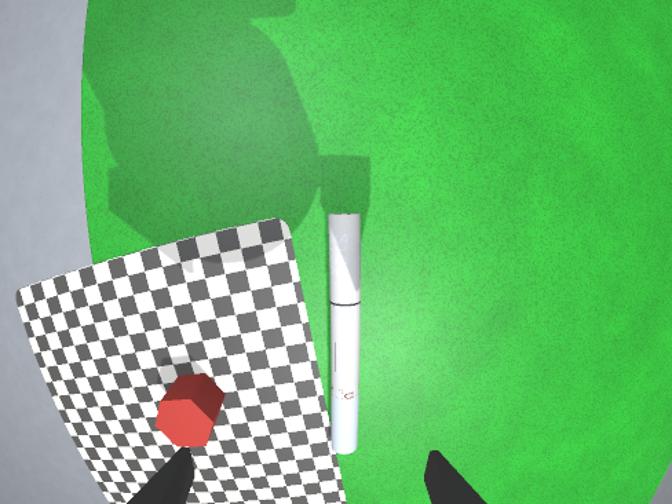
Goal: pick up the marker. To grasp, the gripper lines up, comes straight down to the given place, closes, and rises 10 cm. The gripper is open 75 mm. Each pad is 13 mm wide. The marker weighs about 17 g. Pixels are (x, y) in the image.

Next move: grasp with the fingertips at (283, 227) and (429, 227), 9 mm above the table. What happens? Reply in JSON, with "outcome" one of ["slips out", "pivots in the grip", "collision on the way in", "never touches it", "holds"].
{"outcome": "holds"}
